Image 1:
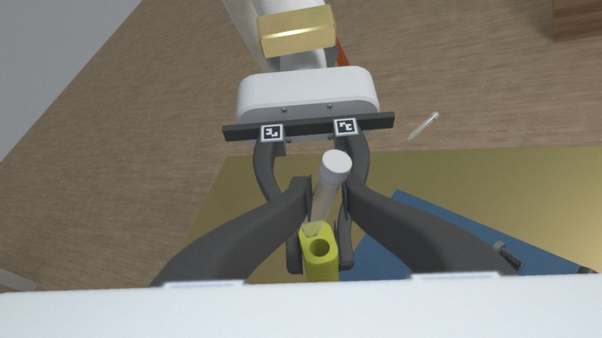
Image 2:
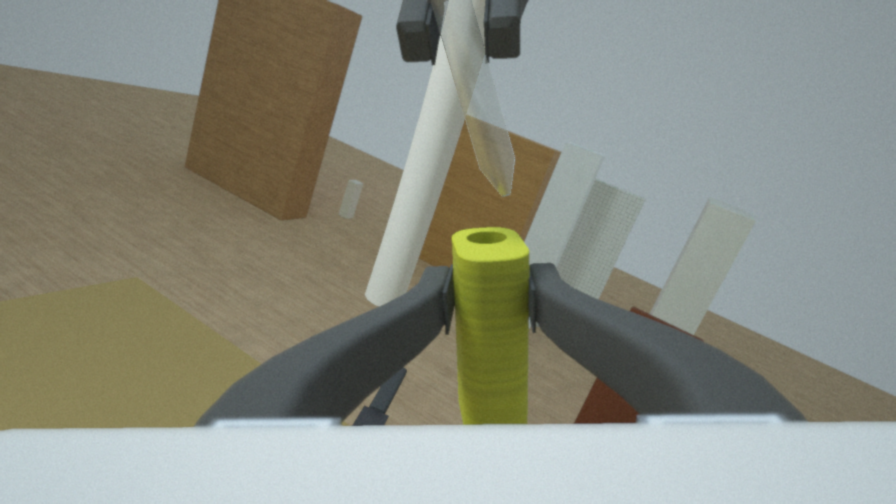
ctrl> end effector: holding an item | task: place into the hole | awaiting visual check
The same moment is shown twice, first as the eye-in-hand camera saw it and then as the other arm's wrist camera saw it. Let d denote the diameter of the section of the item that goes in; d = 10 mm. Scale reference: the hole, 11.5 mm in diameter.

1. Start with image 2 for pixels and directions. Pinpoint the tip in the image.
(506, 195)
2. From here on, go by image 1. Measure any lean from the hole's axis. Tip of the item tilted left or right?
Left
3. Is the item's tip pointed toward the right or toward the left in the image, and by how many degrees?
Toward the left, 15°
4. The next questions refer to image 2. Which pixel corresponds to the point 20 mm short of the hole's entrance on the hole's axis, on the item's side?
(485, 167)
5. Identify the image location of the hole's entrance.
(486, 237)
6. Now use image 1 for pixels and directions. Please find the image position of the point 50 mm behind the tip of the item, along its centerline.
(329, 180)
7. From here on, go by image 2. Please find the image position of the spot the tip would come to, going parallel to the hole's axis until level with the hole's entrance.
(506, 237)
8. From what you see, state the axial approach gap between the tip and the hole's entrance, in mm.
12 mm
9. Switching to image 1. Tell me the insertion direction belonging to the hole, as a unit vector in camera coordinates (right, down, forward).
[0.09, 0.69, 0.72]
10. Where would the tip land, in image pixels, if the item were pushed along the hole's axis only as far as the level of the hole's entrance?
(309, 248)
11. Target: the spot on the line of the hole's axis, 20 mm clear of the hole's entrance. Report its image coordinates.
(317, 227)
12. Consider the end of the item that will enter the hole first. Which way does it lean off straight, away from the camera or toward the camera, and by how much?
Away from the camera, 6°
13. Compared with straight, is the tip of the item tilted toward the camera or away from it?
The tip is tilted 6° away from the camera.
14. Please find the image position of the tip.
(307, 236)
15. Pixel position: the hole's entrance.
(319, 247)
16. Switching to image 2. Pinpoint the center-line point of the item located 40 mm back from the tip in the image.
(464, 47)
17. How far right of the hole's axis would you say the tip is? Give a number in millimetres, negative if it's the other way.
6
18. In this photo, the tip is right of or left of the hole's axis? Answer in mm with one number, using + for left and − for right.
-6
